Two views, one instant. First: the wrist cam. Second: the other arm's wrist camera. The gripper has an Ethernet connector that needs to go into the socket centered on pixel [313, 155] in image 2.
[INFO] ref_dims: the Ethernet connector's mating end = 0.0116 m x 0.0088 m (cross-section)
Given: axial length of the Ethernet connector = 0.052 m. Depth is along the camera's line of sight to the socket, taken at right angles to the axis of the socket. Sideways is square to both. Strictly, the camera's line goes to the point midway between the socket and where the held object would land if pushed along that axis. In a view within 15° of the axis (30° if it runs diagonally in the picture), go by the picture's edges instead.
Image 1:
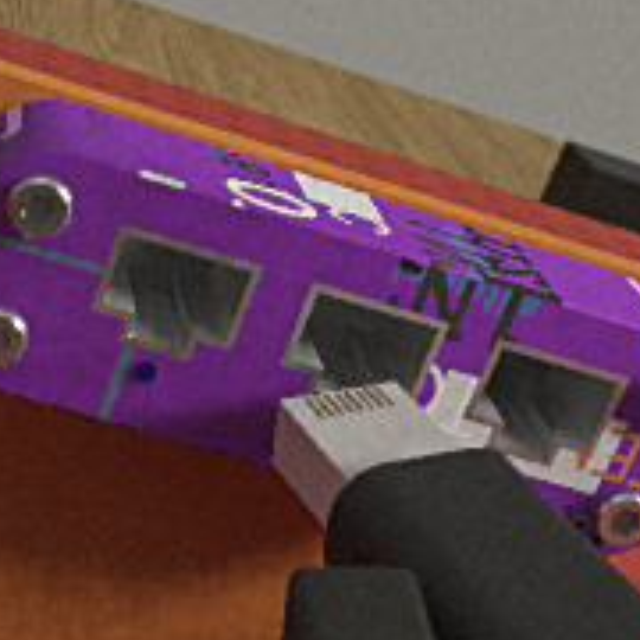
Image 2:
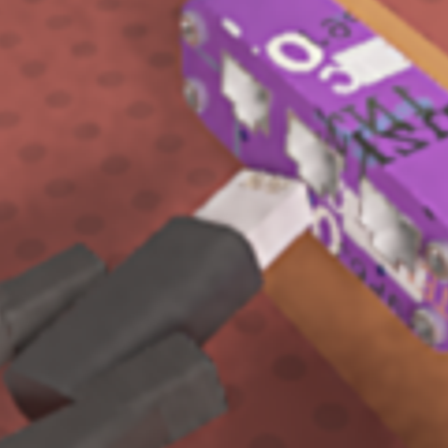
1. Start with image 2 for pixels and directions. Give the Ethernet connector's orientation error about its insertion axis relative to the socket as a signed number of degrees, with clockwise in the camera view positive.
-17°

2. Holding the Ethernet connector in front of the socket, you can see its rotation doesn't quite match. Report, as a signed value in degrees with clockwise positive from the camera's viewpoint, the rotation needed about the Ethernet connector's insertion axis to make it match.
+17 degrees

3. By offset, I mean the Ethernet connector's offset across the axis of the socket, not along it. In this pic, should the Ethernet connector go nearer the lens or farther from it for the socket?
Nearer

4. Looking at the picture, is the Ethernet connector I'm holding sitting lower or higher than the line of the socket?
lower

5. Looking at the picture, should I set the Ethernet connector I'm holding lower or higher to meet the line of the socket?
higher

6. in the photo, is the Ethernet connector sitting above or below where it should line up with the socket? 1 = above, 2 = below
2

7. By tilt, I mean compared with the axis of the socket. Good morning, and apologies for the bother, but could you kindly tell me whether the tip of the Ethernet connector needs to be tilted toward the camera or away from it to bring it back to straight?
Toward

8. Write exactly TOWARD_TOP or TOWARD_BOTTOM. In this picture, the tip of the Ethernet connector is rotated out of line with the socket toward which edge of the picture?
TOWARD_TOP

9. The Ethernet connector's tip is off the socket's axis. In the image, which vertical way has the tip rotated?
Up
